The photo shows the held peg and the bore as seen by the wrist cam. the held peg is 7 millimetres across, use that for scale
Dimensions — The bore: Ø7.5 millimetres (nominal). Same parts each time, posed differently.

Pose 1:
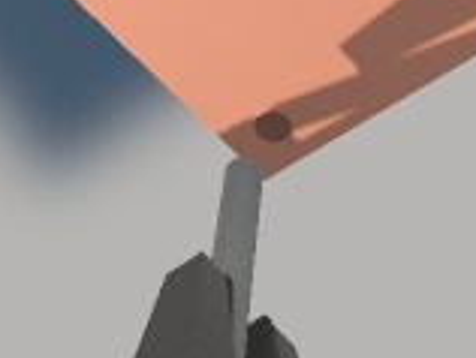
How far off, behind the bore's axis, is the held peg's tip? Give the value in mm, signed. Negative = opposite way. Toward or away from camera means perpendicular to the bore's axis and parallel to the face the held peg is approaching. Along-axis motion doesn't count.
2

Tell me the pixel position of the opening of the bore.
(273, 127)

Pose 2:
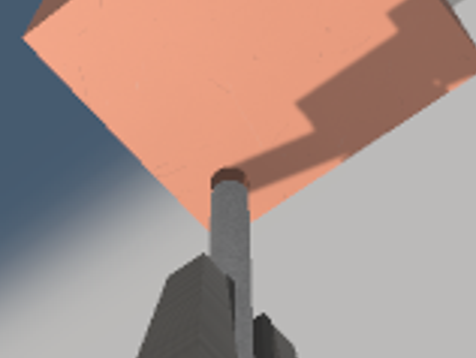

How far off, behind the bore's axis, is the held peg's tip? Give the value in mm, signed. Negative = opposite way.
0

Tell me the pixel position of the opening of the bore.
(229, 183)

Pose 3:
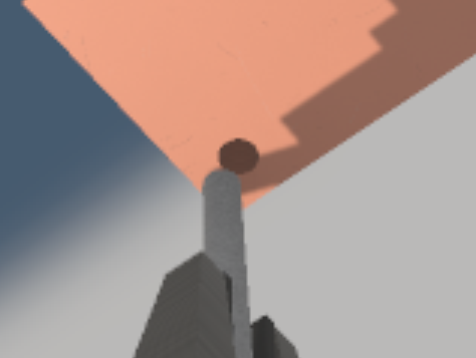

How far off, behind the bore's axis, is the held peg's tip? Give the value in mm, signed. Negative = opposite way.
6

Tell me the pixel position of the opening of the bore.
(238, 156)

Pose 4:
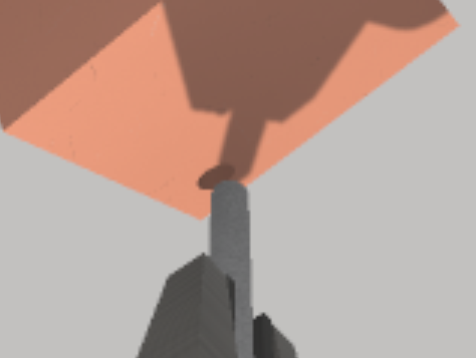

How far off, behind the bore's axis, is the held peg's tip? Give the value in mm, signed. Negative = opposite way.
3

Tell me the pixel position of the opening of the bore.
(216, 177)
